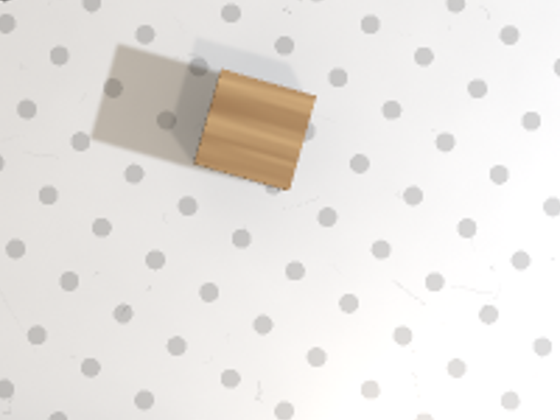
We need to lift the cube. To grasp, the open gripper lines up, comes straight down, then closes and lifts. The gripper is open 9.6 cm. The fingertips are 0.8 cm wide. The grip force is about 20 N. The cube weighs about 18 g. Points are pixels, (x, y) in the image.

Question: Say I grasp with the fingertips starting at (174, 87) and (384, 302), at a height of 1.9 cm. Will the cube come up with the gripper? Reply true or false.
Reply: false
